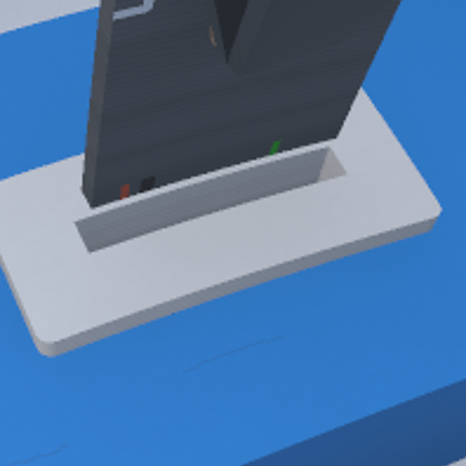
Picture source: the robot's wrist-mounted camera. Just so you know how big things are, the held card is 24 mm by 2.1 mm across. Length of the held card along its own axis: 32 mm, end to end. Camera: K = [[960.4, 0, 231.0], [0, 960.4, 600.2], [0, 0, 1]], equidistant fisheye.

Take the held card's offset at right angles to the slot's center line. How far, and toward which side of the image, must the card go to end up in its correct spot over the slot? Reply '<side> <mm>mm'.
right 0.6mm
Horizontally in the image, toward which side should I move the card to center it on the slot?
The right.
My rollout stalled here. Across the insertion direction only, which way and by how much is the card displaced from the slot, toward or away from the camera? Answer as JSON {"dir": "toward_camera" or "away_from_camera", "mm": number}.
{"dir": "away_from_camera", "mm": 0.8}
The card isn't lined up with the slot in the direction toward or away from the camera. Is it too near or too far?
Too far
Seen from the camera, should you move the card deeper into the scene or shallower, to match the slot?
Shallower
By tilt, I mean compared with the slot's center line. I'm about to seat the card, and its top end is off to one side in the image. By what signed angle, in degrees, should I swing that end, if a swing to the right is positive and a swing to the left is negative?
-3.5°
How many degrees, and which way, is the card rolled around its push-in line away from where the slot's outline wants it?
1.8° counterclockwise.
